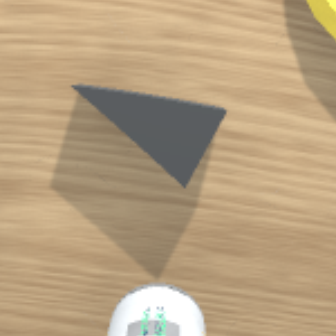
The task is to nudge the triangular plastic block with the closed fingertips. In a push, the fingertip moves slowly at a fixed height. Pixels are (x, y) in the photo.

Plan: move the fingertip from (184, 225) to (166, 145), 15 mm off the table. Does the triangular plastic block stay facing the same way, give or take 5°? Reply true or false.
false
